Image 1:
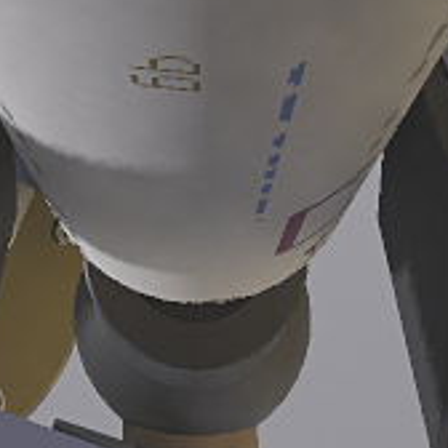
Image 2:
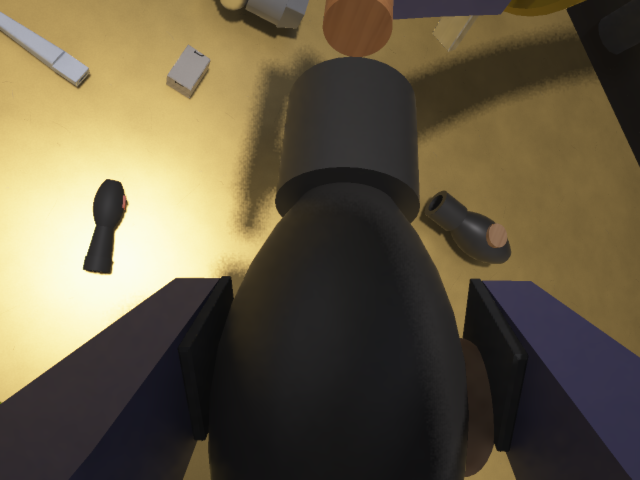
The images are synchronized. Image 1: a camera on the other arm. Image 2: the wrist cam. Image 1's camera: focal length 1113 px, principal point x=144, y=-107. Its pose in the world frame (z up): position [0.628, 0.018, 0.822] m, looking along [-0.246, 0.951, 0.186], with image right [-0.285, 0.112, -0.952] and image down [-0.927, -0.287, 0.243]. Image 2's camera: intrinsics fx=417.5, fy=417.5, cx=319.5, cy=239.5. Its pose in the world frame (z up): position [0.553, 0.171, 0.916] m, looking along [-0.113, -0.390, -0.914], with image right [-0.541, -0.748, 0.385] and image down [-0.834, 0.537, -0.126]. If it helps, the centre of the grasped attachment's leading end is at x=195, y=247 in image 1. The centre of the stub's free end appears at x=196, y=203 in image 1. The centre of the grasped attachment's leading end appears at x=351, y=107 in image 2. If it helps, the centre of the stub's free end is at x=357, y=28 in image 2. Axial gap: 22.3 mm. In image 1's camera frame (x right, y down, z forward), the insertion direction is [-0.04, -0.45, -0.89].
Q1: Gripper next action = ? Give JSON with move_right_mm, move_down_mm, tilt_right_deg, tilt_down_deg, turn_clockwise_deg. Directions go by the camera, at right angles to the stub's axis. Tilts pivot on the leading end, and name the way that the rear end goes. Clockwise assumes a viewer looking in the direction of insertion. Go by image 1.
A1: {"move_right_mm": 0.0, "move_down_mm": -0.1, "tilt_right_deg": 1, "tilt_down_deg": -1, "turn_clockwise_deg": 0}
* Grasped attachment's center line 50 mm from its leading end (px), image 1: x=191, y=314
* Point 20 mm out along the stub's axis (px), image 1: x=195, y=242
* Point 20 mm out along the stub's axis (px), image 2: x=351, y=98
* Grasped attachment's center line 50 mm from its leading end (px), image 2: x=338, y=378
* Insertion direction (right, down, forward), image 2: [0.10, -0.90, 0.43]
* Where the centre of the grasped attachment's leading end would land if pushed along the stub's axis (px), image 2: x=357, y=28
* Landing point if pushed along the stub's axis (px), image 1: x=195, y=205

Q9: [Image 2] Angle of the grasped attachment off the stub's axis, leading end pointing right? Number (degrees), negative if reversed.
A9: -1.6

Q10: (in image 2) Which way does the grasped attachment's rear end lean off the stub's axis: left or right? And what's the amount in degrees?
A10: Right, 1.6°
